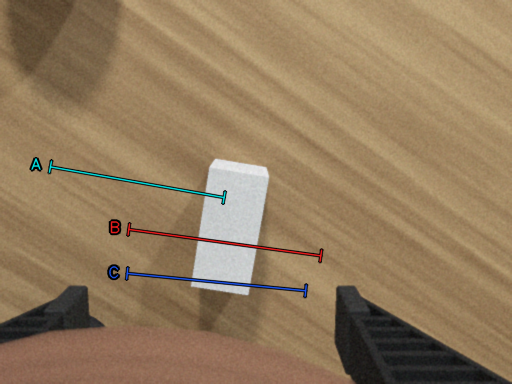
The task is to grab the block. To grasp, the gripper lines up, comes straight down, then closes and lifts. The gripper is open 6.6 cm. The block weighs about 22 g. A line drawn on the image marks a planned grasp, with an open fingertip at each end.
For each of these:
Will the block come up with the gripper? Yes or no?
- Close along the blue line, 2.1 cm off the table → Yes
